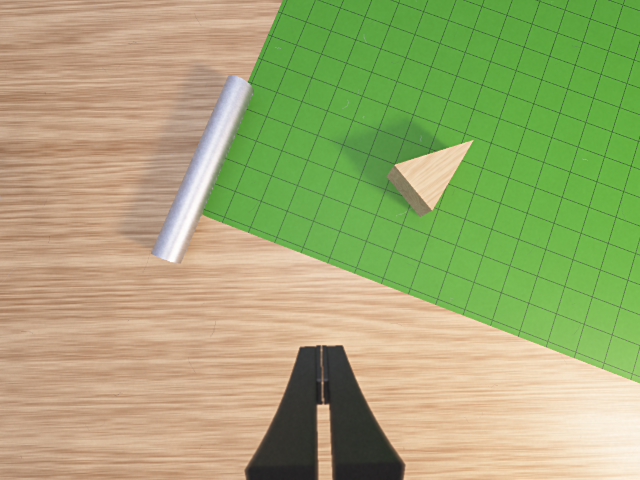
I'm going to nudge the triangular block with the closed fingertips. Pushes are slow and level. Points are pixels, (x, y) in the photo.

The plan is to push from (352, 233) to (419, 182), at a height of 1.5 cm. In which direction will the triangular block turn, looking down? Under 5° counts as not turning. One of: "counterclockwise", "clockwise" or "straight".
straight
